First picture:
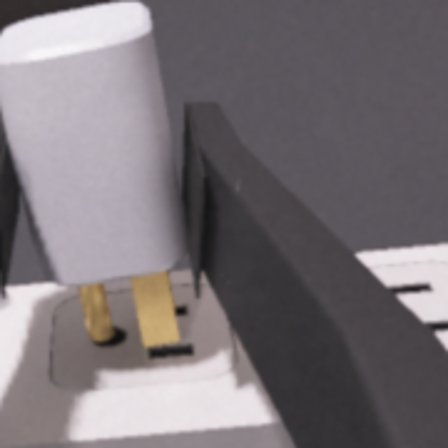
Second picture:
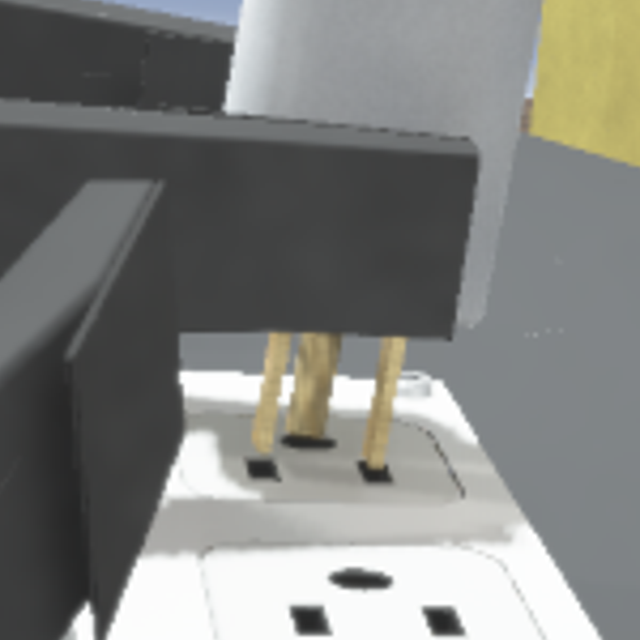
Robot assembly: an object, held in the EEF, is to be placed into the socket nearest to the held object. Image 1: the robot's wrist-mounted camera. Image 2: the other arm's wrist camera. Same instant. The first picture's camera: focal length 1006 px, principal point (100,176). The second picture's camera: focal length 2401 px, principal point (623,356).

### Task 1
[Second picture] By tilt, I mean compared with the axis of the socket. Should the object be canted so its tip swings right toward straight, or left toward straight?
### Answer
Right
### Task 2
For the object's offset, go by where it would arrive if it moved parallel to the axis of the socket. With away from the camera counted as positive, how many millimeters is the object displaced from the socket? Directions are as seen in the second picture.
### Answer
1.3 mm
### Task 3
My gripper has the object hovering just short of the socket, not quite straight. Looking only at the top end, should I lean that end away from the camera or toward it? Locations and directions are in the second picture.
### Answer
Toward the camera.
